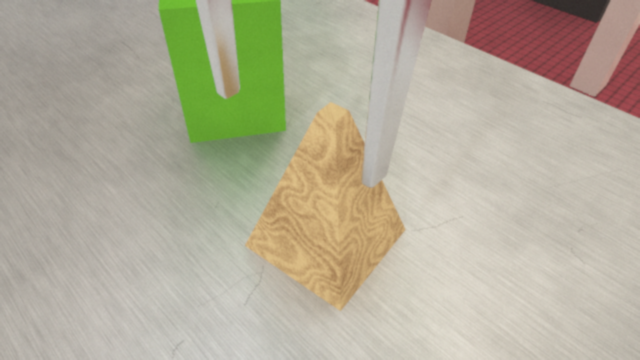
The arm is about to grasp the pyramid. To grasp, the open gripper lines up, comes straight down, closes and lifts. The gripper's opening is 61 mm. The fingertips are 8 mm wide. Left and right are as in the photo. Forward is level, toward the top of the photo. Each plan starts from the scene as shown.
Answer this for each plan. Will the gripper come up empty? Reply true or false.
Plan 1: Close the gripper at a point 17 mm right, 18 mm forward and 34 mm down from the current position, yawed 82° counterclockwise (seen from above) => false
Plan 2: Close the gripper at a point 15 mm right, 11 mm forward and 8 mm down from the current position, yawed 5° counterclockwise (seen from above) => false
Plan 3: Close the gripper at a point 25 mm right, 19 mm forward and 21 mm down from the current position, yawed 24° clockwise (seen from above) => true
